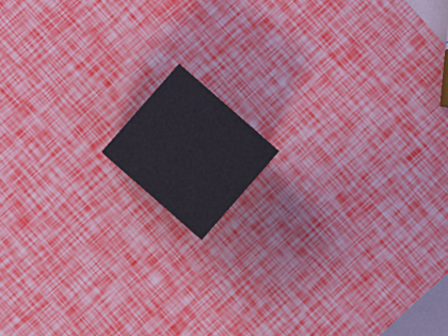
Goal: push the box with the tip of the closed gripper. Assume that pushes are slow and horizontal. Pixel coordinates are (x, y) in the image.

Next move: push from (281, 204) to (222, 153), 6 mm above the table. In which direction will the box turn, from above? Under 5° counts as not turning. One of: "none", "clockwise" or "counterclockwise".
counterclockwise
